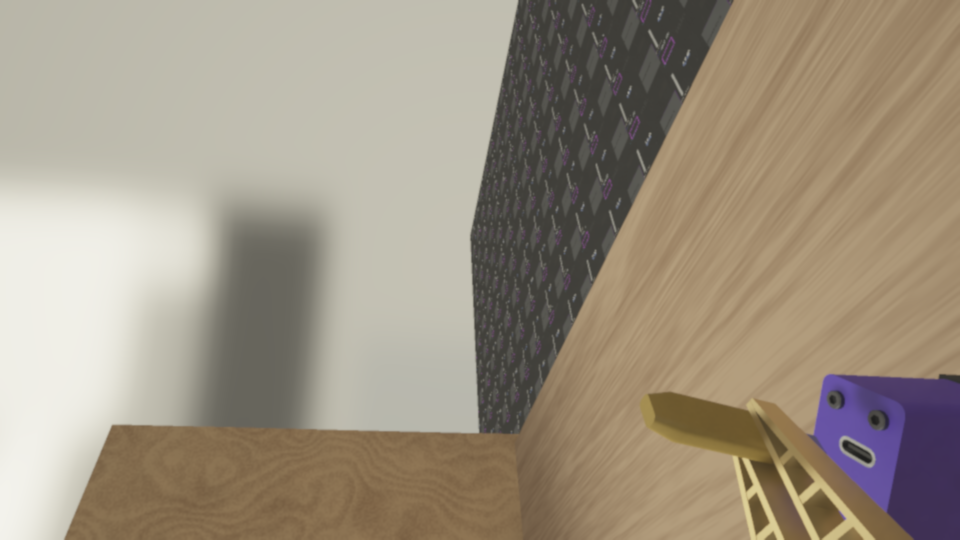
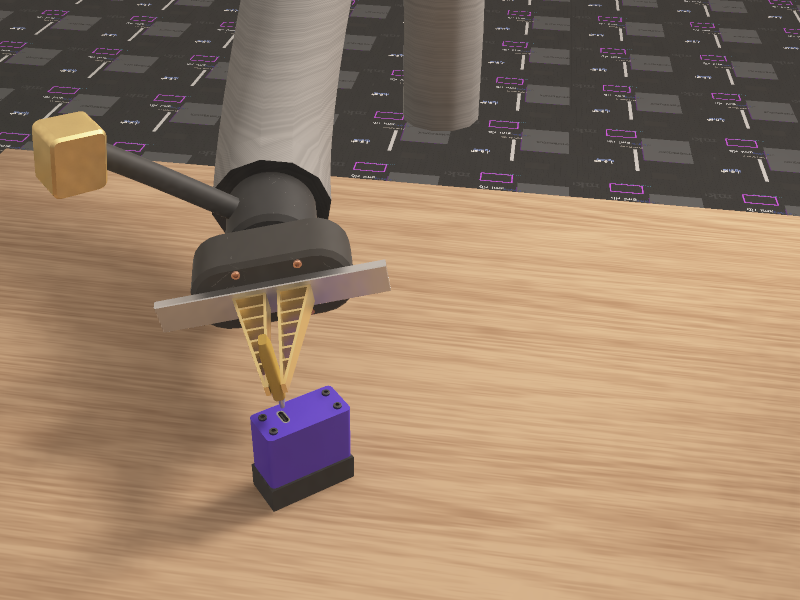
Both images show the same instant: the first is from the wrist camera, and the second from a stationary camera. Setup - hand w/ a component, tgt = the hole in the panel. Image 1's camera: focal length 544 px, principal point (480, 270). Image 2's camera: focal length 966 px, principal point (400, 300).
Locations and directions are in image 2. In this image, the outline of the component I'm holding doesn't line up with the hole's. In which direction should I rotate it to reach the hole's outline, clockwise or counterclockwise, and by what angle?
Counterclockwise, 27°.
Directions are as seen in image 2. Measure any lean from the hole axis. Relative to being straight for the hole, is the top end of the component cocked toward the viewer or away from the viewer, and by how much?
Toward the viewer, 5°
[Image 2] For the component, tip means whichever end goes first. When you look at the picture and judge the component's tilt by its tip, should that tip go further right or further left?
The tip should go further left.
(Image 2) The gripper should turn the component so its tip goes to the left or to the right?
So the tip goes to the left.
